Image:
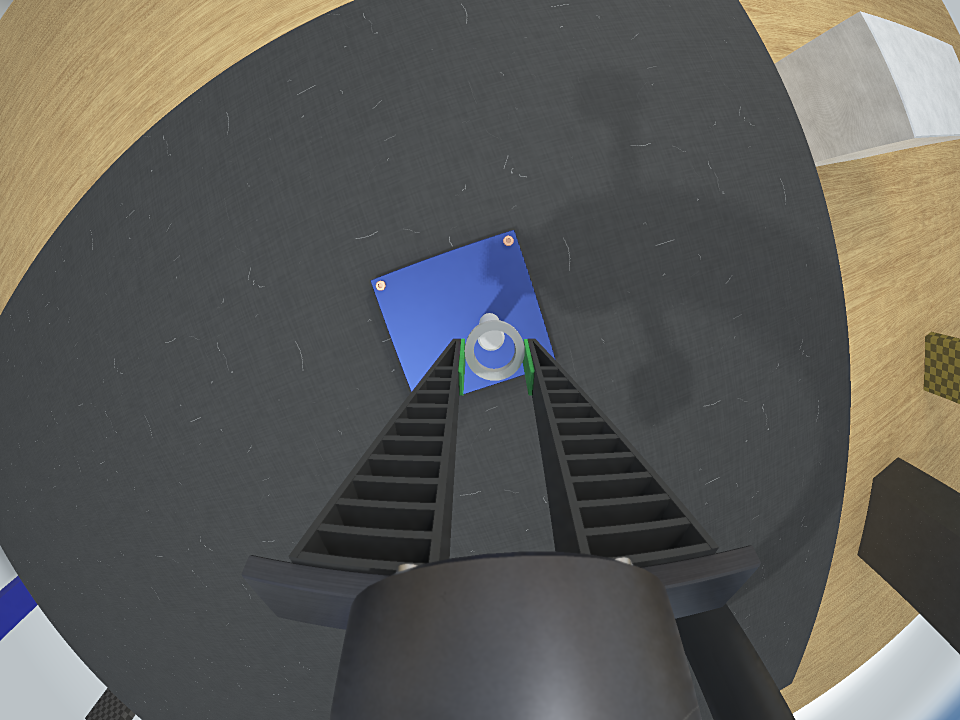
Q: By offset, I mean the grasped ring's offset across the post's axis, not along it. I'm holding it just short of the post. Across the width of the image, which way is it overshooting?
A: To the right.
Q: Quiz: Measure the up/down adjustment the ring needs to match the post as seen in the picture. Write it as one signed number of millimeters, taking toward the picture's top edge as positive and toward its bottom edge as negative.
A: +1.4 mm
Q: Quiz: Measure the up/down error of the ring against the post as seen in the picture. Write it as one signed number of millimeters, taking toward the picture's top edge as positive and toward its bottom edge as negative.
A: -1.4 mm
